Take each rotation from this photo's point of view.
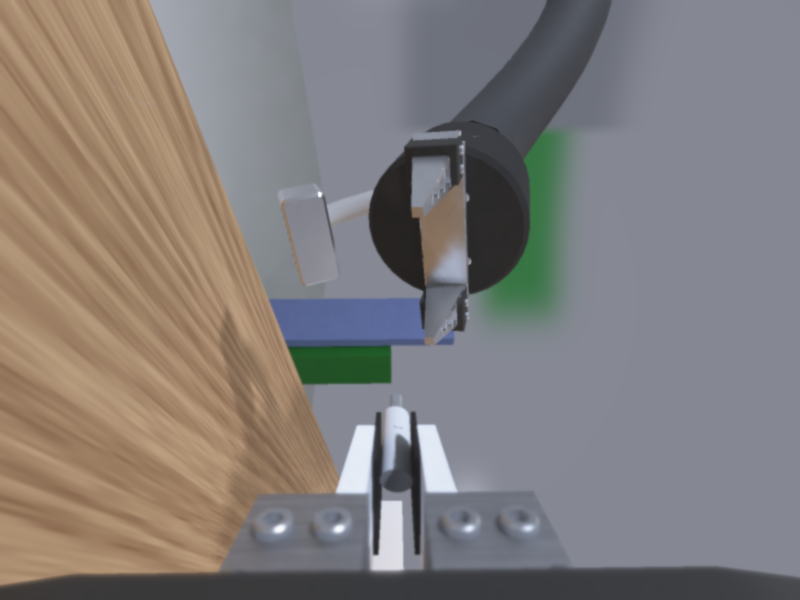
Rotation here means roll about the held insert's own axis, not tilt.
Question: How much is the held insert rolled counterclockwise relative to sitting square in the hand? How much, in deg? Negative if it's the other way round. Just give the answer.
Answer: -13
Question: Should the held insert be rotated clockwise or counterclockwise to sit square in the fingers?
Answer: Counterclockwise
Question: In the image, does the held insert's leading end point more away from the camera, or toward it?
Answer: Away
